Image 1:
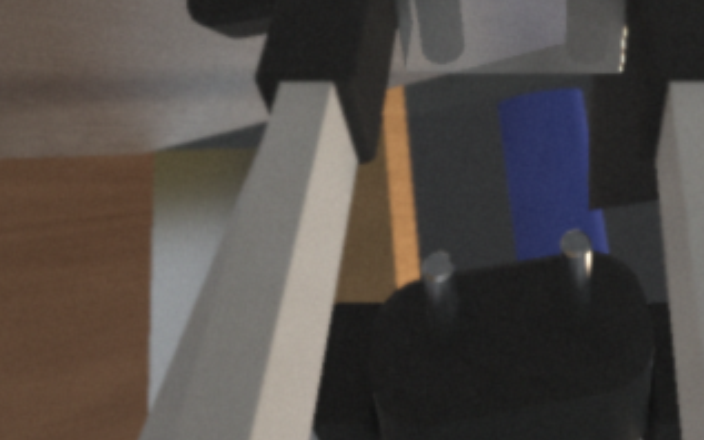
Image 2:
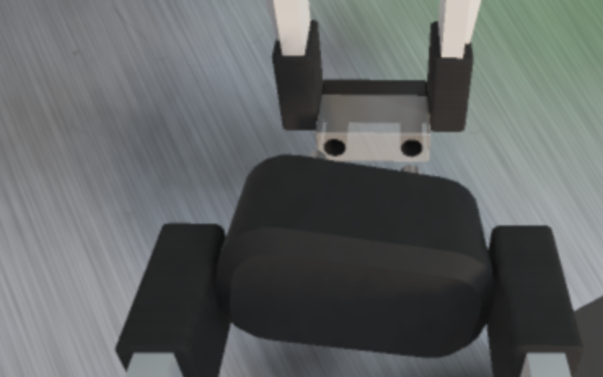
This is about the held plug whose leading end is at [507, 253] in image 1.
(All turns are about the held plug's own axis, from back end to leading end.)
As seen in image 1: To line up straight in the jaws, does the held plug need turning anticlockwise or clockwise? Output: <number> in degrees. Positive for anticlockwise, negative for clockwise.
-10
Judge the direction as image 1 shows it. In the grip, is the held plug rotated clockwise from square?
no
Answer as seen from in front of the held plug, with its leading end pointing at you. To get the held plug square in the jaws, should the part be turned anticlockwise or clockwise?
clockwise
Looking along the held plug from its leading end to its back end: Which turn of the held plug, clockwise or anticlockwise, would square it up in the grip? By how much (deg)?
clockwise, 10°
